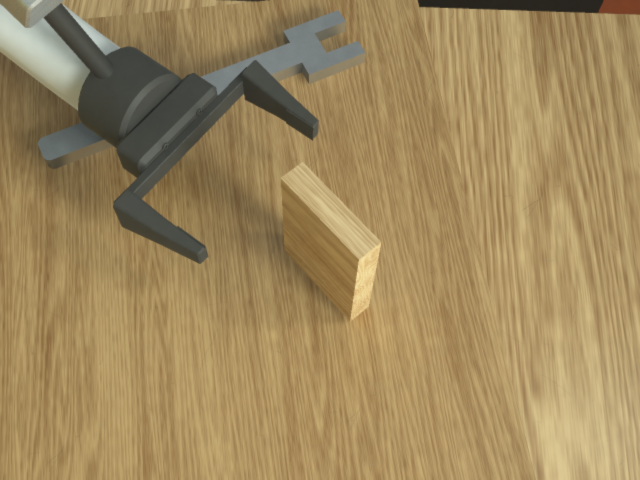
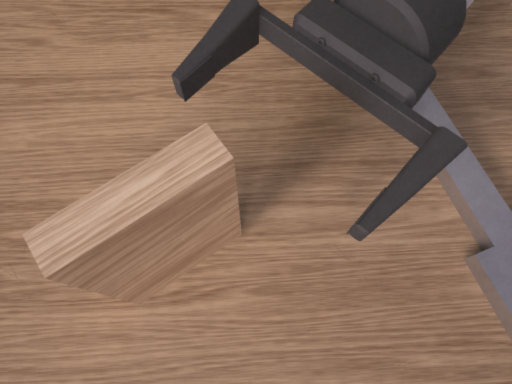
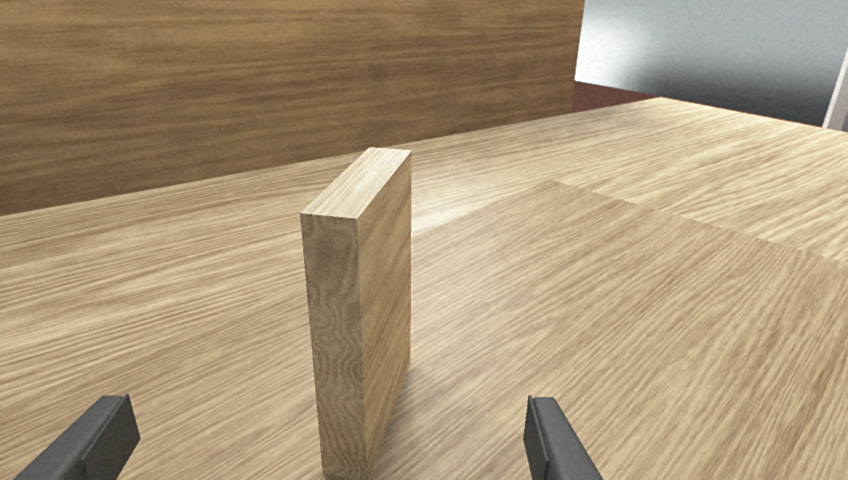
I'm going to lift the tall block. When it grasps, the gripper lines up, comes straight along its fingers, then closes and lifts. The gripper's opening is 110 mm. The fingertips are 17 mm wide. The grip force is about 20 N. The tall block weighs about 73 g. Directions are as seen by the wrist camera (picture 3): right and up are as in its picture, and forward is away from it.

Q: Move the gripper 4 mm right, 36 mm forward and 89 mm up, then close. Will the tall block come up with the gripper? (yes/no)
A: no
